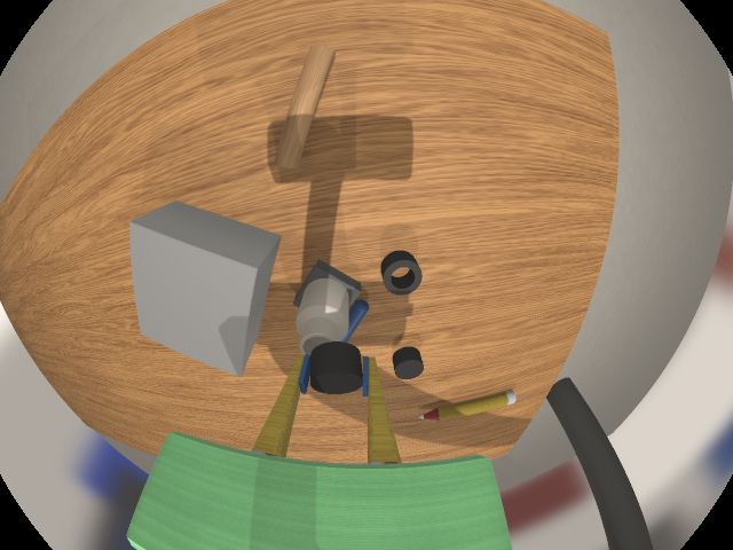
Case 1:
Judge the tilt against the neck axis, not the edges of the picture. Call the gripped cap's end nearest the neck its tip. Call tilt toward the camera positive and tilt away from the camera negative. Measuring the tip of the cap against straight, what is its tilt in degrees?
+13°
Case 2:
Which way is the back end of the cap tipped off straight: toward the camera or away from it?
The back end is tipped away from the camera.
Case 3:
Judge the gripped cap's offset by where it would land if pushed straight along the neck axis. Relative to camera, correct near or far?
Far
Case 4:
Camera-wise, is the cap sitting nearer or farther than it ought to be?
nearer
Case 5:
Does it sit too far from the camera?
No.
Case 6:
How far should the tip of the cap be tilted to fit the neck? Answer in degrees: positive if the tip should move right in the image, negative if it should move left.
+6°
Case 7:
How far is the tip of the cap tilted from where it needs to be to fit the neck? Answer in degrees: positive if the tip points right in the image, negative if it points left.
-6°
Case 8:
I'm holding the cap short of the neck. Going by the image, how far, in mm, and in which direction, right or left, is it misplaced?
8.5 mm, right
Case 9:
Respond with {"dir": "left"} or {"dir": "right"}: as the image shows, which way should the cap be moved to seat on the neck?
{"dir": "left"}
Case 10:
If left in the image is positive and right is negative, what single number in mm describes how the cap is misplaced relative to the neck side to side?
-8.5 mm
